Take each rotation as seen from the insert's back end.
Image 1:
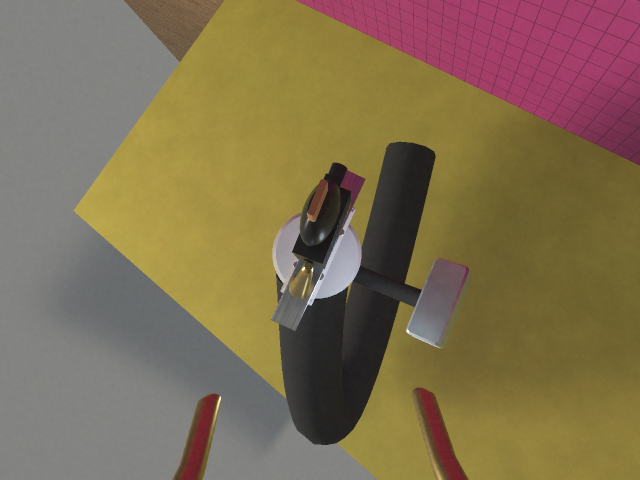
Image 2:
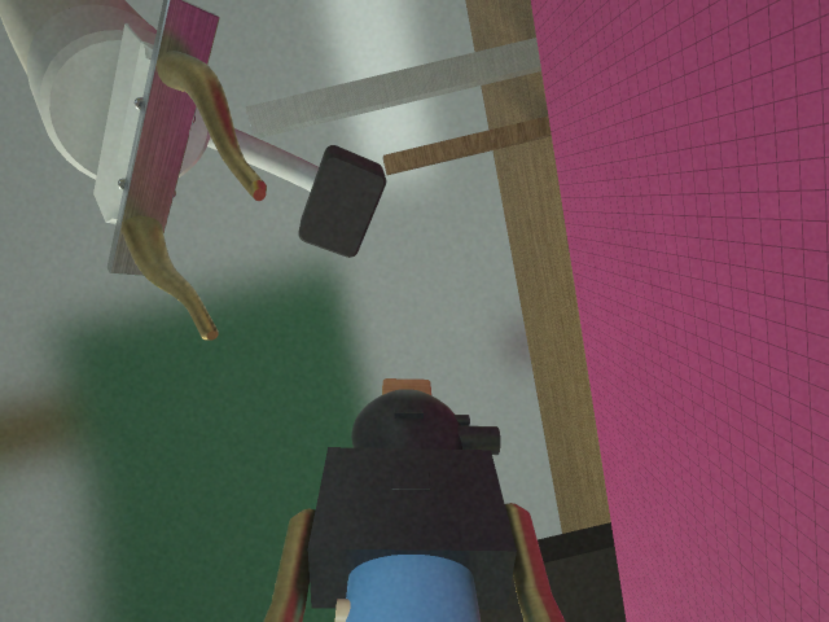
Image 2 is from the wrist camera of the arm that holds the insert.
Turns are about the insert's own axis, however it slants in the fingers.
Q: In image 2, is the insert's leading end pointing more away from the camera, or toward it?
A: Away

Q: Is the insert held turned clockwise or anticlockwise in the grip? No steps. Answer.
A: Clockwise
